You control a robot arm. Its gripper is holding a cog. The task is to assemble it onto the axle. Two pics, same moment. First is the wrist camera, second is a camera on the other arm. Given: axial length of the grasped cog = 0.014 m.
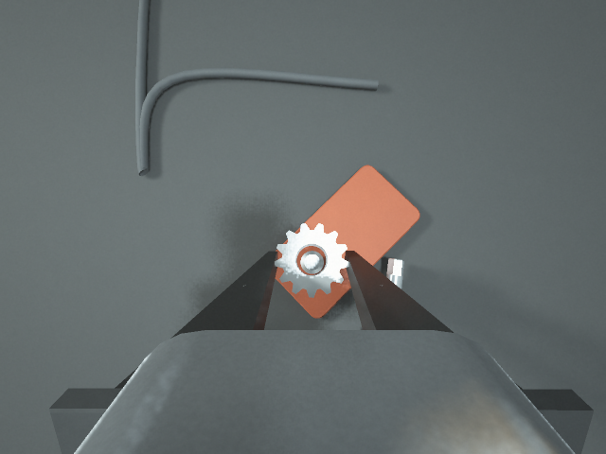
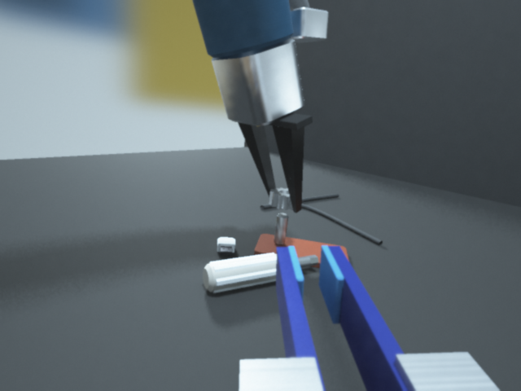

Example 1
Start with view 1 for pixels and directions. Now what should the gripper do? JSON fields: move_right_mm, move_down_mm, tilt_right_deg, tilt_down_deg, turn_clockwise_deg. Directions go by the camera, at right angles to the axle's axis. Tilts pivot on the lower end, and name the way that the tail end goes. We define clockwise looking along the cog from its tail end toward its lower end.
{"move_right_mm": 0.5, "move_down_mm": 0.7, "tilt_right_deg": 0, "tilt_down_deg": 0, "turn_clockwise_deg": 0}
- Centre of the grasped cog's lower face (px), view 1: (311, 260)
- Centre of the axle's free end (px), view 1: (312, 262)
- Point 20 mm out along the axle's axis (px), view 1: (312, 261)
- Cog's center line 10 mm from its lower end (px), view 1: (311, 259)
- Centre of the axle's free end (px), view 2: (283, 214)
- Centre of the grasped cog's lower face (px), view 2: (284, 204)
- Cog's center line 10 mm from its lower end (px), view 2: (285, 196)
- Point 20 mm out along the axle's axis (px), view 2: (285, 196)
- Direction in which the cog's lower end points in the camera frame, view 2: [-0.10, 0.95, 0.28]
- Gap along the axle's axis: 0.0105 m
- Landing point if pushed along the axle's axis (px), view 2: (283, 214)
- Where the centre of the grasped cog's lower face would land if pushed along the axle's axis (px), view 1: (311, 261)
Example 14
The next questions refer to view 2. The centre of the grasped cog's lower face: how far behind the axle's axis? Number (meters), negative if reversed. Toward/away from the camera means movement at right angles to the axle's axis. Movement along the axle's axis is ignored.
0.0008
